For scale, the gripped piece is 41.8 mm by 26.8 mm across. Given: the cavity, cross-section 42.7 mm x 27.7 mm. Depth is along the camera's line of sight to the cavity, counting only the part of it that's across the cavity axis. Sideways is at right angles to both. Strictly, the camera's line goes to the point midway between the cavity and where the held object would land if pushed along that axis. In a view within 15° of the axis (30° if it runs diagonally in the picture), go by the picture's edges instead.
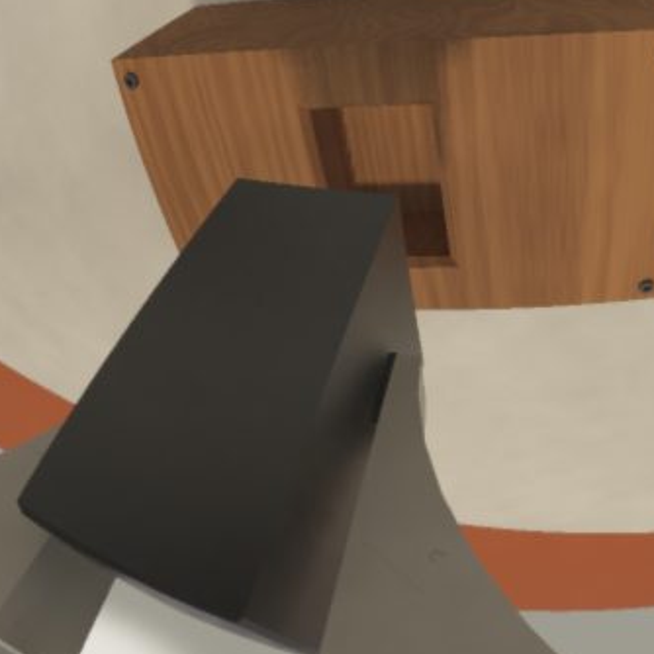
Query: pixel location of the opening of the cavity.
(381, 193)

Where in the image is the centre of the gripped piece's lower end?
(338, 279)

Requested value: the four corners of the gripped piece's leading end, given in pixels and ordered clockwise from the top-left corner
(245, 179), (394, 196), (420, 357), (298, 337)

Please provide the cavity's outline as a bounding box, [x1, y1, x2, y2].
[306, 108, 450, 261]

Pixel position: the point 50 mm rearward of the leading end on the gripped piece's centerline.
(228, 548)

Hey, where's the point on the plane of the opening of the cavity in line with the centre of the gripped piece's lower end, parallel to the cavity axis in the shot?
(377, 167)

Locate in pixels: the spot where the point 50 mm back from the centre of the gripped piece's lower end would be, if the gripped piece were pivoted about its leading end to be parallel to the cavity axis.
(253, 551)

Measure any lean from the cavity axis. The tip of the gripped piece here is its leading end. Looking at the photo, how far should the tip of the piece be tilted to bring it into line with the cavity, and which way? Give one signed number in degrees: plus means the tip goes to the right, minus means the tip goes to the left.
-4°

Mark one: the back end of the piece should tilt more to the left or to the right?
right

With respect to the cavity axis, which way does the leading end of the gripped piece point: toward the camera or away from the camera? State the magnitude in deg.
Toward, 4°

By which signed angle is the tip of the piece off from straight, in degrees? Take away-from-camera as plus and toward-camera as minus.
-4°

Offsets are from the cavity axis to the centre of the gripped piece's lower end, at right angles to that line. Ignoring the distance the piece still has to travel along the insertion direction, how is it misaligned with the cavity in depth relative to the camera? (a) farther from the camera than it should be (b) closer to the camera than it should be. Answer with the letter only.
b

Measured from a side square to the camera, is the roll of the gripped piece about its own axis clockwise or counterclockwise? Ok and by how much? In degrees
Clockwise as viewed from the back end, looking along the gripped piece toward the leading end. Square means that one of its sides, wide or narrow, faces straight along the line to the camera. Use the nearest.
Counterclockwise, 26°

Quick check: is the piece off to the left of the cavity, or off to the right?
It's off to the left.

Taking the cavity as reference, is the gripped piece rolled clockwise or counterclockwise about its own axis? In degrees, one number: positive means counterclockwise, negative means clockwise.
-3

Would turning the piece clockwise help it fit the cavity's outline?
No.

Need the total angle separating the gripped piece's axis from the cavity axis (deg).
6°
